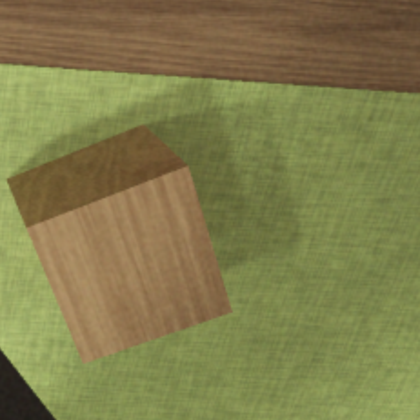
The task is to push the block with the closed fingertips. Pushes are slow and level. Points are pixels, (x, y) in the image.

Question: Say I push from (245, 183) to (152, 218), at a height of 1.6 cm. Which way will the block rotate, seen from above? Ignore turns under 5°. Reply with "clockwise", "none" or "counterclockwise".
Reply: none
